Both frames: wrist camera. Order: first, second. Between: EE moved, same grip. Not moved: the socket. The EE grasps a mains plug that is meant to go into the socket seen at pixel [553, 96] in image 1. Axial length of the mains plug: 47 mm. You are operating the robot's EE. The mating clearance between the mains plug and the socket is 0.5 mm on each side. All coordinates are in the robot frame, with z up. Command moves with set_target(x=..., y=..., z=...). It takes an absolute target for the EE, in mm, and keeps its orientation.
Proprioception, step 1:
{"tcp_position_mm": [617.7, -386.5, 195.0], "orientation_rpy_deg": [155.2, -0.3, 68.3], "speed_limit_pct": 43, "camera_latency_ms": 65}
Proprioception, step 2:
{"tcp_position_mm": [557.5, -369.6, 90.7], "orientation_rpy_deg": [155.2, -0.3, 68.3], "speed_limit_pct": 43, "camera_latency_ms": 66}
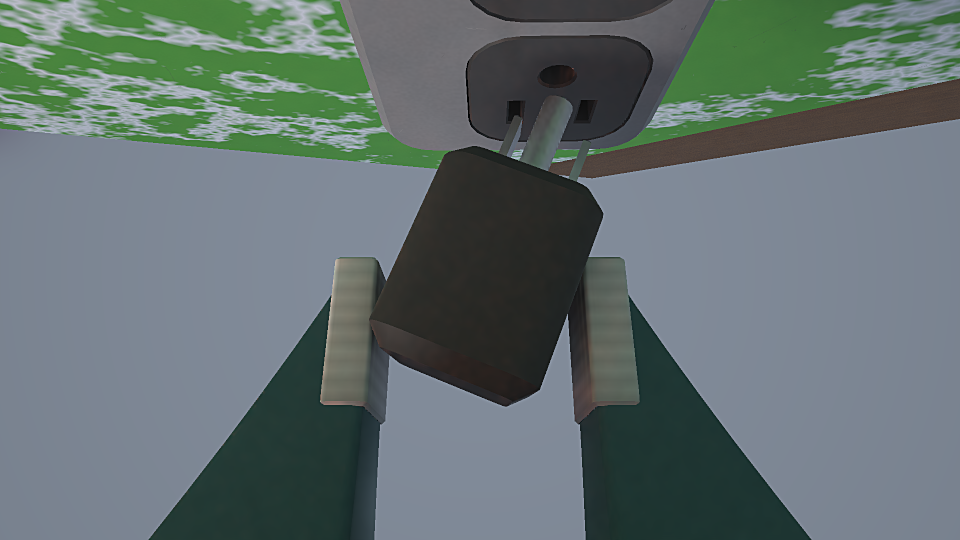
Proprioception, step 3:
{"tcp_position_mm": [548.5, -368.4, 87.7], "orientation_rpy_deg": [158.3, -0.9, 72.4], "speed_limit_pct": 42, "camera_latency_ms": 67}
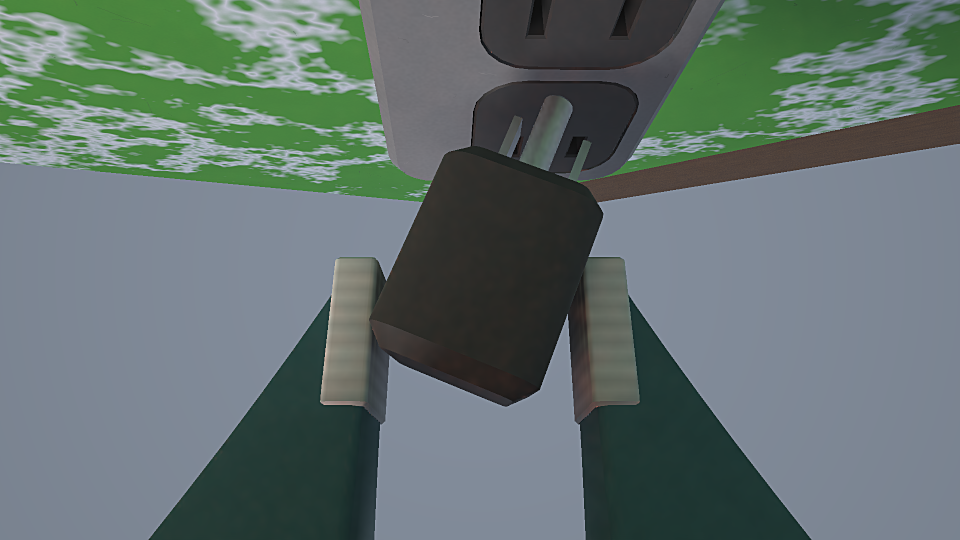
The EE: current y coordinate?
-368.4 mm
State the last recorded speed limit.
42%
